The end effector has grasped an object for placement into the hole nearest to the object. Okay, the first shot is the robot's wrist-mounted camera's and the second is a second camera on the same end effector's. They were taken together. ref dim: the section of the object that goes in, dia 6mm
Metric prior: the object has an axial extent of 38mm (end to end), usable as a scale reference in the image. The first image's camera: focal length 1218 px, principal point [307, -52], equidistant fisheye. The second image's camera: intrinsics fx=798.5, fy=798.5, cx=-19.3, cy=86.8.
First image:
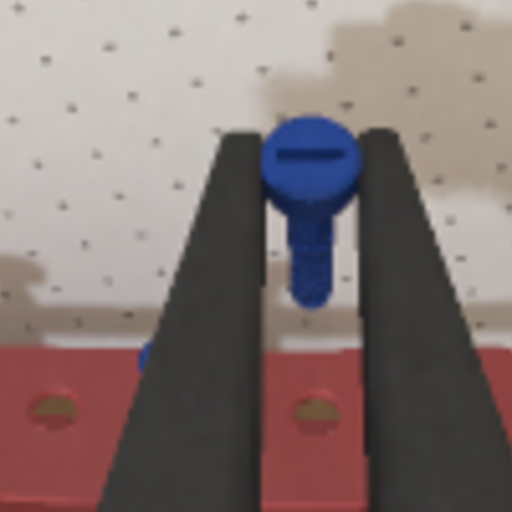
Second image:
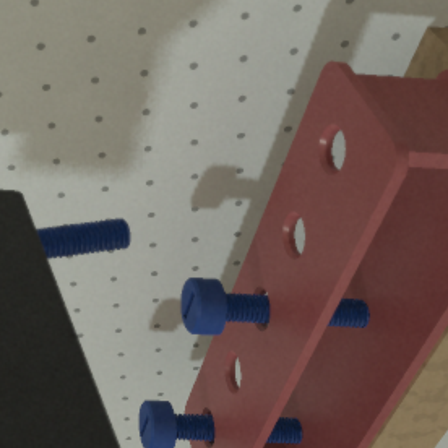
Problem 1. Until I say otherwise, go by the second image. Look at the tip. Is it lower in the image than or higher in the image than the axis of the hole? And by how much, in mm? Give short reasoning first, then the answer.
Tip at [124, 233], hole at [293, 235]
Gap along the axis ≈ 33.4 mm
Pushed straight in, it lands at [294, 242]
Its miss has a component of 6.7 px down in the image
Scale that way ≈ 5.26 px/mm
Offset = 6.7 / 5.26 = 1.3 mm
=> lower, 1.3 mm
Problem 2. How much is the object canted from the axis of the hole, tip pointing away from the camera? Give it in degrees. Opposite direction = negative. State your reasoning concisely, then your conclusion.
Tip at [124, 233]
10 mm back along its center line: [75, 239]
If it were straight, that would be at [72, 230]
The difference has a component of 1.9 px closer to the camera
At about 1.08 px/mm, that's 1.9 / 1.08 = 1.8 mm
Its rear end leans asin(1.8 / 10) = 10° that way, so its tip points farther from the camera
=> 10
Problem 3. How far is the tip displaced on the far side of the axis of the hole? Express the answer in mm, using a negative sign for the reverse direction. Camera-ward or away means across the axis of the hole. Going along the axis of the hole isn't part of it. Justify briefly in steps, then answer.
The second image: tip at [124, 233], hole at [293, 235]
The first image: tip at [311, 291], hole at [316, 412]
Let g be the gap along the axis, d the offset away from the second image's camera, and s the offset downward in the second image
s ≈ 1.3 mm
In the second image it looks 29.9 mm out along the axis: 0.9 g + 0.44 d = 29.9
In the first image it looks -0.7 mm across the axis (right is positive): -0.7 d - 0.72 s = -0.7
Solving: g = 33.4 mm, d = -0.3 mm
=> -0.3
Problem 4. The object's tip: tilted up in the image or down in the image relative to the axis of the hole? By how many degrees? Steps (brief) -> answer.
Tip at [124, 233]
10 mm back along its center line: [75, 239]
If it were straight, that would be at [72, 230]
The difference has a component of 8.9 px down in the image
At about 5.43 px/mm, that's 8.9 / 5.43 = 1.6 mm
Its rear end leans asin(1.6 / 10) = 9° that way, so its tip points up in the image
=> up, 9°
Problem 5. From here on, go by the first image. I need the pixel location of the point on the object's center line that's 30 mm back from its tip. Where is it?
[310, 187]
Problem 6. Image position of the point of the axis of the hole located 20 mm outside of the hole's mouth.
[316, 340]
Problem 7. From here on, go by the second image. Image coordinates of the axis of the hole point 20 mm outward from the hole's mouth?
[192, 230]
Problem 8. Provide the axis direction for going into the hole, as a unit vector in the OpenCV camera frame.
[0.99, 0.07, 0.08]
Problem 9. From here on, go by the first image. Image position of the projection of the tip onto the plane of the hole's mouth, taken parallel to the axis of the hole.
[312, 418]
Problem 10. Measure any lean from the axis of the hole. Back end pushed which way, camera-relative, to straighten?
Away from the camera.
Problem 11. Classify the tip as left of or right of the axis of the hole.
left
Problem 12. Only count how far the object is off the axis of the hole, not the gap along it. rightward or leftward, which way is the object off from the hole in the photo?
leftward
